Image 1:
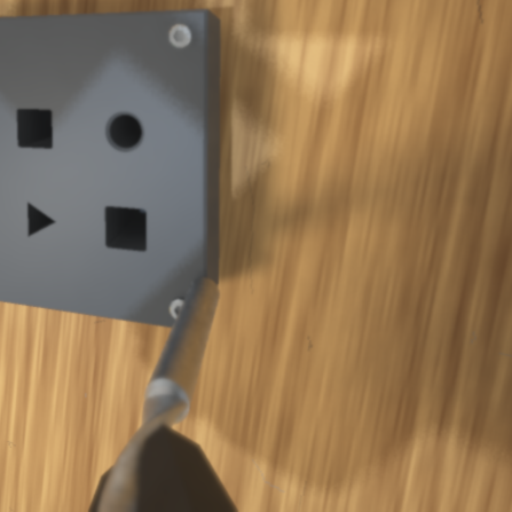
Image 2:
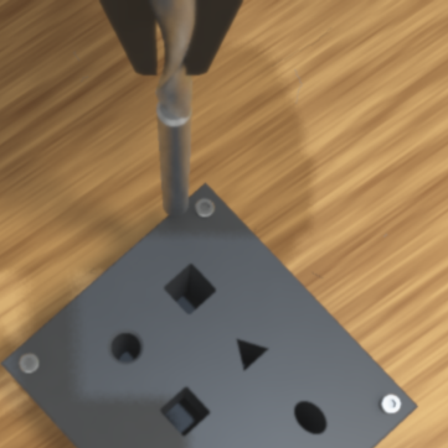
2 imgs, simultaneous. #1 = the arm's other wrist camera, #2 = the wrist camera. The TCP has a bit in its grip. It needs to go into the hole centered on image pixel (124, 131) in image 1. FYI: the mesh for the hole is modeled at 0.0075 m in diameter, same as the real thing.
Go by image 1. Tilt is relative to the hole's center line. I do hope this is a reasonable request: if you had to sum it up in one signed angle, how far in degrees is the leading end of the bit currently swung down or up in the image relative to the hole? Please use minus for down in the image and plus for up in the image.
-2°

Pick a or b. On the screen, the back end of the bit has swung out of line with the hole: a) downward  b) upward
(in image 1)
b

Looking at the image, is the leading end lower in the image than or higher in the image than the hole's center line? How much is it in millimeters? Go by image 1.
33.0 mm lower

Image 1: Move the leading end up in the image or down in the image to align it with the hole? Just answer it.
up
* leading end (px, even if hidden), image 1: [204, 290]
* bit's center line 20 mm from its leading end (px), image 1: [185, 347]
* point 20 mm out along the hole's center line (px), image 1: [86, 149]
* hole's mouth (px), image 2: [125, 346]
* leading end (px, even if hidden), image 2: [175, 205]
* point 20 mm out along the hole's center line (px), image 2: [116, 320]
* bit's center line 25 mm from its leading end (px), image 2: [174, 137]
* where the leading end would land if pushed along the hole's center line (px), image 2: [175, 208]
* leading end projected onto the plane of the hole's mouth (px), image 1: [205, 288]
